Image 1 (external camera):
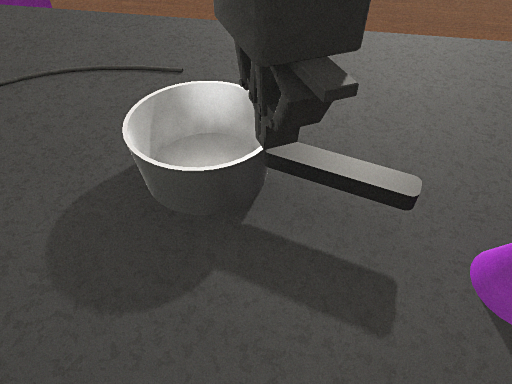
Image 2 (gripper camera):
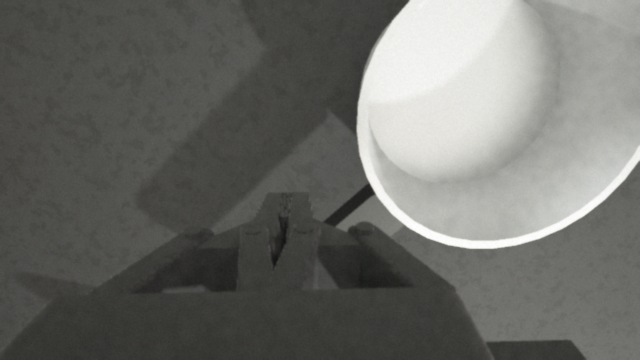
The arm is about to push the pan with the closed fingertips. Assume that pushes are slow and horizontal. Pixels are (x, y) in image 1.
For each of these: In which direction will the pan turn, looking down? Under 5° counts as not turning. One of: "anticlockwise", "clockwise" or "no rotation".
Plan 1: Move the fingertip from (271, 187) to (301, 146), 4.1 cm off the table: anticlockwise
